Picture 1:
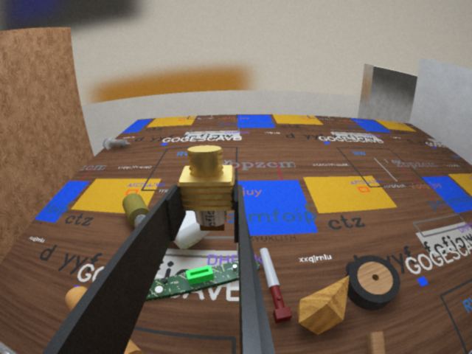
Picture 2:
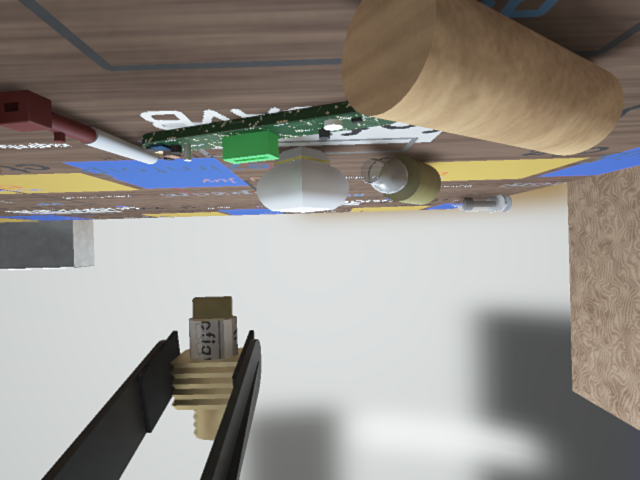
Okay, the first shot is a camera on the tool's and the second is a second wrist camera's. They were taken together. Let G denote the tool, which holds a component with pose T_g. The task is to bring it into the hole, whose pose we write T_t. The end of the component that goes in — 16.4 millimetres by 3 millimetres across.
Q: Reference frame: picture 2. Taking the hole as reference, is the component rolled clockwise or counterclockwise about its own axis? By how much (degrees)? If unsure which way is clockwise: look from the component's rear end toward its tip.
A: 19.0° clockwise
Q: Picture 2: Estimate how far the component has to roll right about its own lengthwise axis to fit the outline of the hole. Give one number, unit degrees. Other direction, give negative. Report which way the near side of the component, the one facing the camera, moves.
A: -19.0
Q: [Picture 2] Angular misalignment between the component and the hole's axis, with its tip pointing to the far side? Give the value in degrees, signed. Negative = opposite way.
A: 0.0
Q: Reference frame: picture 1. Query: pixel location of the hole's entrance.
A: (199, 272)
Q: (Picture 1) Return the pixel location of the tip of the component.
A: (212, 229)
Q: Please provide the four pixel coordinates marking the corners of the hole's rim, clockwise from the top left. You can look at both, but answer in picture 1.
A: (189, 272), (208, 268), (209, 271), (190, 275)
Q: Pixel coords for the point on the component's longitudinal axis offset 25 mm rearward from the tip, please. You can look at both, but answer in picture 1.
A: (209, 200)
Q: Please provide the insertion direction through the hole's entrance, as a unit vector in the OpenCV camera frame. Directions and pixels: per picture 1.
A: [0.02, 0.86, 0.51]
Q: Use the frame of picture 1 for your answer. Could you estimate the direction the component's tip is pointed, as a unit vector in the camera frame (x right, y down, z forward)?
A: [0.02, 0.86, 0.51]
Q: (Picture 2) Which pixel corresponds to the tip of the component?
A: (212, 297)
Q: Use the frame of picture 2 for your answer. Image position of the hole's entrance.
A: (250, 159)
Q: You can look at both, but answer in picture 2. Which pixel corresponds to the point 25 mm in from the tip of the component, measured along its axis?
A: (214, 354)
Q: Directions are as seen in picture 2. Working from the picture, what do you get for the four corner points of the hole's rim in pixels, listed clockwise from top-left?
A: (232, 160), (266, 156), (269, 158), (236, 161)
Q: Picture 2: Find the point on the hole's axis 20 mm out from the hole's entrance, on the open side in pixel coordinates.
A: (252, 204)
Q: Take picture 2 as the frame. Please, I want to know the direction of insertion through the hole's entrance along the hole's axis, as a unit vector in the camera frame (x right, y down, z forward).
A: [-0.03, -1.00, 0.00]
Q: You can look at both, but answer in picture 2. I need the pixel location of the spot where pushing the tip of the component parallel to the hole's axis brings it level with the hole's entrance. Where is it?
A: (208, 157)
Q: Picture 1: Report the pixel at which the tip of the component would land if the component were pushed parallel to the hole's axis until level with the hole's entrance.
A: (218, 277)
